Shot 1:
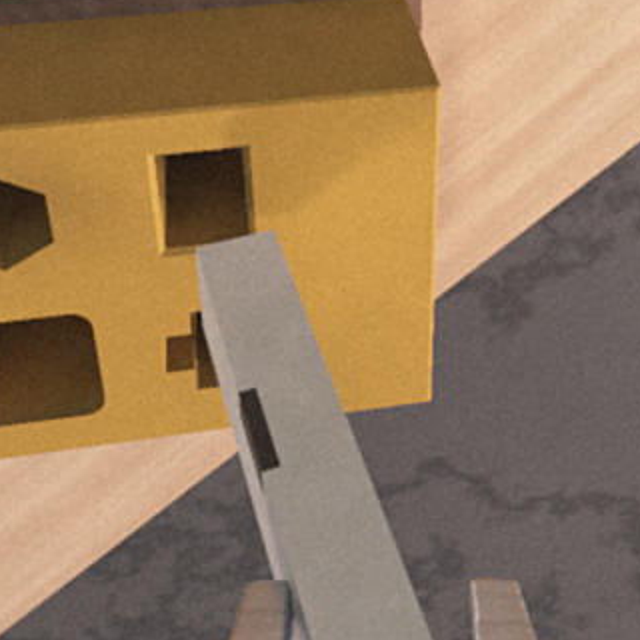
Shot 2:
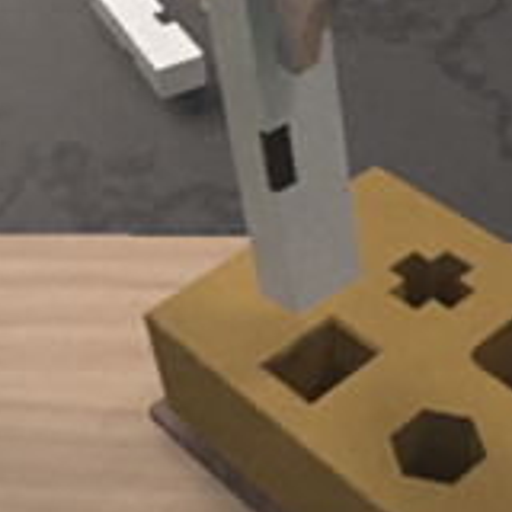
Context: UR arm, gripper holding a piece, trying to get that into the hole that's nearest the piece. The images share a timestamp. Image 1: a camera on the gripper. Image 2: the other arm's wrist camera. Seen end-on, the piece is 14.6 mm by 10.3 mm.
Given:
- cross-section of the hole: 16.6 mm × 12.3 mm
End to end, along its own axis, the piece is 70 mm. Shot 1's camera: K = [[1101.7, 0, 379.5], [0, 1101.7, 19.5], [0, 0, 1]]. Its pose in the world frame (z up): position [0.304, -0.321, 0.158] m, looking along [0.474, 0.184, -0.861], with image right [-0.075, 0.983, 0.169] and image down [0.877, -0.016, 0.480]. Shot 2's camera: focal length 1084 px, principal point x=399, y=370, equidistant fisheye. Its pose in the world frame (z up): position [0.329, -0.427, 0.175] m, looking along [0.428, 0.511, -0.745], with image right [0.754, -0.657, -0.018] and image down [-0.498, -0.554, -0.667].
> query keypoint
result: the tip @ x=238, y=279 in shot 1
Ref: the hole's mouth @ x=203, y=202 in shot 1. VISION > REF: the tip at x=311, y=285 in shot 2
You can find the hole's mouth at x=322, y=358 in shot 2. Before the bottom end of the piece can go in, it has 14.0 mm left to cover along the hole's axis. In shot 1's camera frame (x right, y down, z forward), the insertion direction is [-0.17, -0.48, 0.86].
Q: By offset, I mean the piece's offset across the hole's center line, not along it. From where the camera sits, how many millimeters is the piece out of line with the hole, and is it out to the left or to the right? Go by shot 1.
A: 4.0 mm, to the right
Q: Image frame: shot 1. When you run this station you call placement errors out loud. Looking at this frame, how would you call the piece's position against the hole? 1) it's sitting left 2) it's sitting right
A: 2
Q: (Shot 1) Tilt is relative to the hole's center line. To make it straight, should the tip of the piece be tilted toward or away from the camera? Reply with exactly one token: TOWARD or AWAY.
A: AWAY
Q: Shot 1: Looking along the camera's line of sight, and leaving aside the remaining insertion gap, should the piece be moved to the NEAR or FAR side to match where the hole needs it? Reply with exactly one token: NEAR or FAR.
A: NEAR
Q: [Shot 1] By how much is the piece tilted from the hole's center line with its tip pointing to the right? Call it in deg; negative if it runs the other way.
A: -10
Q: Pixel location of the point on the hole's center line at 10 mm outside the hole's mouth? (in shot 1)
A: x=205, y=249
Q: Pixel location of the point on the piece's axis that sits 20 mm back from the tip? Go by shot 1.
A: x=277, y=398
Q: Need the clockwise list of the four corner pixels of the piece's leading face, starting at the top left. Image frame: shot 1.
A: x=195, y=247, x=273, y=229, x=277, y=308, x=203, y=326
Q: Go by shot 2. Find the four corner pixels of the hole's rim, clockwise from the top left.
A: x=264, y=366, x=332, y=318, x=379, y=351, x=311, y=402
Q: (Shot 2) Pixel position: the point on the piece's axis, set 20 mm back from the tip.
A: x=294, y=184
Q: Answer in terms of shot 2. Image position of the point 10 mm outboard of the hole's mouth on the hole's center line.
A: x=318, y=319
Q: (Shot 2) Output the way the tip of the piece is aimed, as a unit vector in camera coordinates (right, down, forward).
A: [0.09, 0.78, 0.62]
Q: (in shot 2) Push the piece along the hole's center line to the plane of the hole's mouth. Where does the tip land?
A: x=317, y=341
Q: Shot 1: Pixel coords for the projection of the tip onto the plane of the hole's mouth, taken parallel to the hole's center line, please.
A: x=232, y=212
